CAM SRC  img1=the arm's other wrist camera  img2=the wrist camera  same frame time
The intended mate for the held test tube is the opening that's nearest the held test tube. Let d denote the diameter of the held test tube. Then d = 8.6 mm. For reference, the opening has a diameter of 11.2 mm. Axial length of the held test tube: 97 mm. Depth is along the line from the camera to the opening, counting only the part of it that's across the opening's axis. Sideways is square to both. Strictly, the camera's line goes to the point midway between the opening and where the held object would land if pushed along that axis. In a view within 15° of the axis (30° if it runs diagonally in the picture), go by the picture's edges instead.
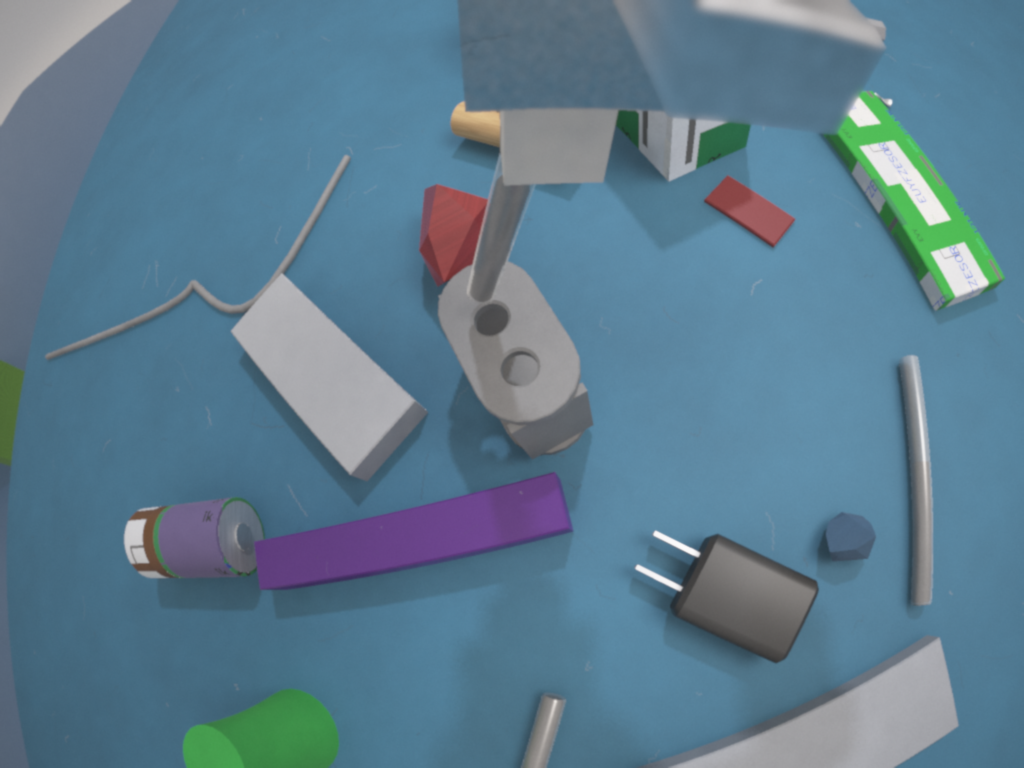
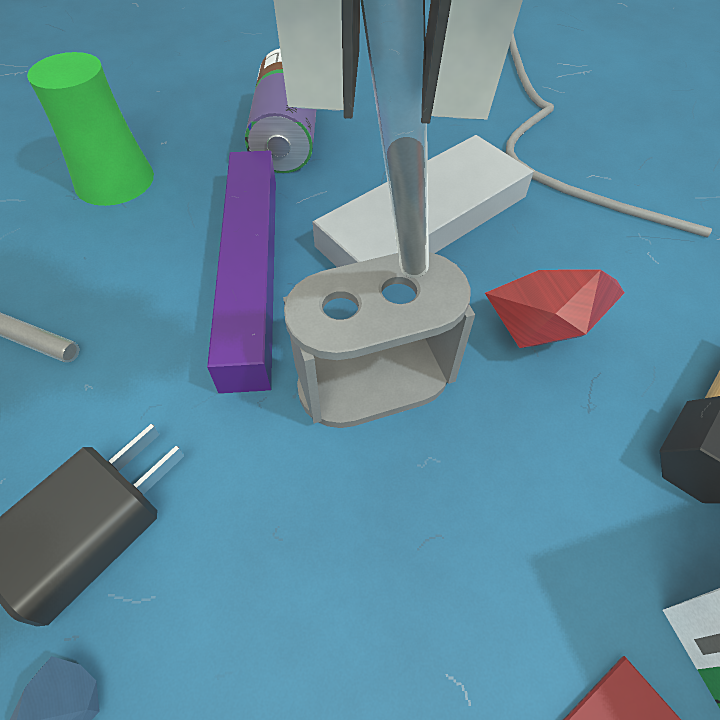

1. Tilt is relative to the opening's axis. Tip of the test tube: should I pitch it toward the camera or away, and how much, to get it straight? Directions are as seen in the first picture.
Toward, 13.8°
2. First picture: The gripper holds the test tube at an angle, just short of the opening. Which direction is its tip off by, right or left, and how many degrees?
Left, 16.9 degrees
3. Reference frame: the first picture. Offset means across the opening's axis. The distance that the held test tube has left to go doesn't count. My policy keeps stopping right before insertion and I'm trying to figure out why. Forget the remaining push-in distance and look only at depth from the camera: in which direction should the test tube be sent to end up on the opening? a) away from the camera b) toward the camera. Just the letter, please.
b
